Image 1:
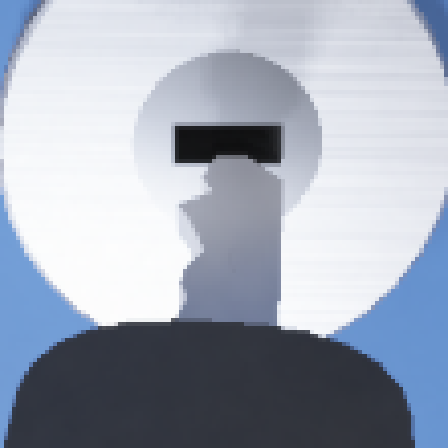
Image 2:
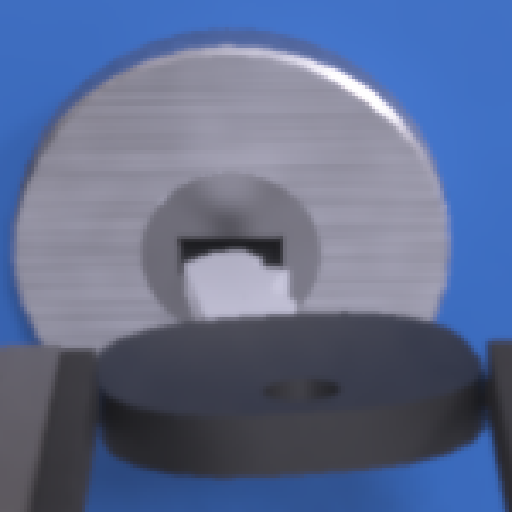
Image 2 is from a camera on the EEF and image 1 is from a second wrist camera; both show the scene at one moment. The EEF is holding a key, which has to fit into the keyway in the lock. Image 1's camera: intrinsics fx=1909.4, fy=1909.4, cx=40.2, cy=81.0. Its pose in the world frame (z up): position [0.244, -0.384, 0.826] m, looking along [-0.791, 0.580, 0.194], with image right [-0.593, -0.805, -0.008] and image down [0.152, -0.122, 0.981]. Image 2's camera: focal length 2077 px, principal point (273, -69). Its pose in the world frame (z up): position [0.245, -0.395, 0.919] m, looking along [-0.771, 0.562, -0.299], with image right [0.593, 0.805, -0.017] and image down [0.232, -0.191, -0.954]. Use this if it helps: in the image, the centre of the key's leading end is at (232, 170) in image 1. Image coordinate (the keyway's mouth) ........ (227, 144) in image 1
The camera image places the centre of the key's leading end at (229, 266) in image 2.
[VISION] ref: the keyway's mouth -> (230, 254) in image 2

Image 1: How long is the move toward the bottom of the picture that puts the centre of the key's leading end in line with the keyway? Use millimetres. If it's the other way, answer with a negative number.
-0.9
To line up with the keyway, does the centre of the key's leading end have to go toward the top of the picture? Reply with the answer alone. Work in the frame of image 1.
yes
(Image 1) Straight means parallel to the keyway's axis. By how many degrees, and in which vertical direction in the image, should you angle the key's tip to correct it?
14° down
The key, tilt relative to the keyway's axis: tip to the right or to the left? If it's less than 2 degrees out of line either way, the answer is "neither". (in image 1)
right
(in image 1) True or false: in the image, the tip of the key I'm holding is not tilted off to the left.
True
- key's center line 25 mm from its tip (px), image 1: (214, 392)
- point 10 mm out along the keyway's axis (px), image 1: (243, 181)
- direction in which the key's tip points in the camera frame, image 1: [0.13, -0.43, 0.90]
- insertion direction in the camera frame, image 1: [0.00, -0.19, 0.98]
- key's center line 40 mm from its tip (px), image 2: (312, 439)
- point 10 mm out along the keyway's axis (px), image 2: (228, 323)
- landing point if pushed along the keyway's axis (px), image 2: (230, 243)
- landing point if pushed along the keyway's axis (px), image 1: (226, 157)
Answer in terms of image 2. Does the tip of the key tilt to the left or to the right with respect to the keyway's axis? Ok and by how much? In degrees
left, 6 degrees
